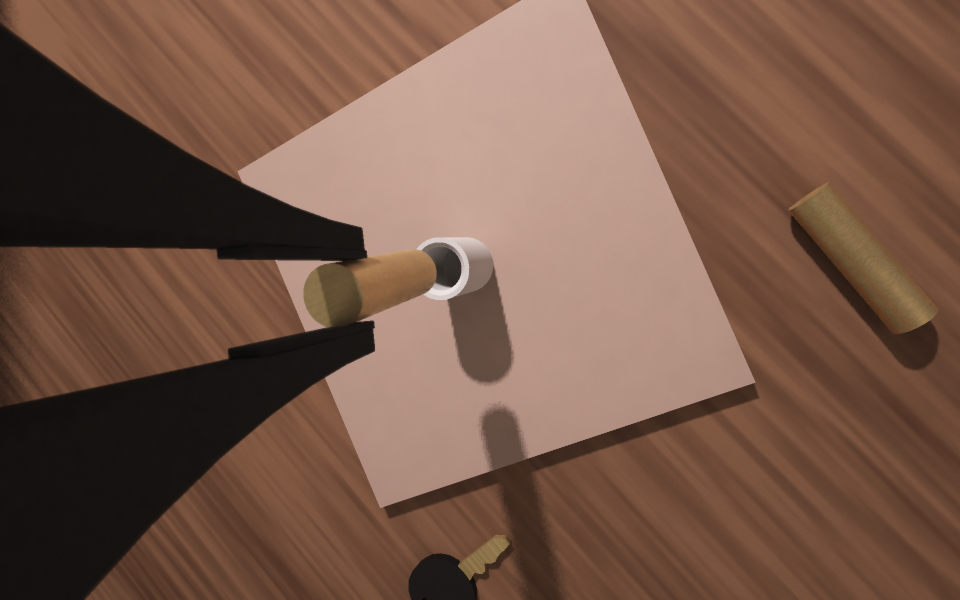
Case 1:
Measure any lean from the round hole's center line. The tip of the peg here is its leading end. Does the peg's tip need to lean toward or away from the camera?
It needs to lean toward the camera.

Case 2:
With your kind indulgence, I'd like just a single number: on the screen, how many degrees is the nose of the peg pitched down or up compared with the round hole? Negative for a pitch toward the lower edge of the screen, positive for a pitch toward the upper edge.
+2.7°

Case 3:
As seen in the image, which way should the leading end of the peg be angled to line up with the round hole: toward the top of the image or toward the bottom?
bottom

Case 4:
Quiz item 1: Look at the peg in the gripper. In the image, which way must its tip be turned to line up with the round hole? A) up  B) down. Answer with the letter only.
B
